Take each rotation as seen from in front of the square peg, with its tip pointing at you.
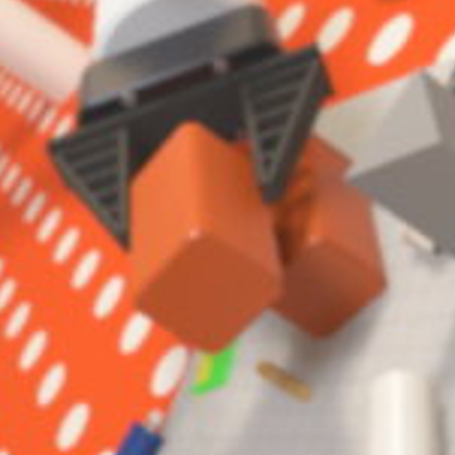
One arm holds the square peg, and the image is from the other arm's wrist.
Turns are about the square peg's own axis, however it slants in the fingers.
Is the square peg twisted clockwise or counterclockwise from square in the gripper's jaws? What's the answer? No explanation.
counterclockwise
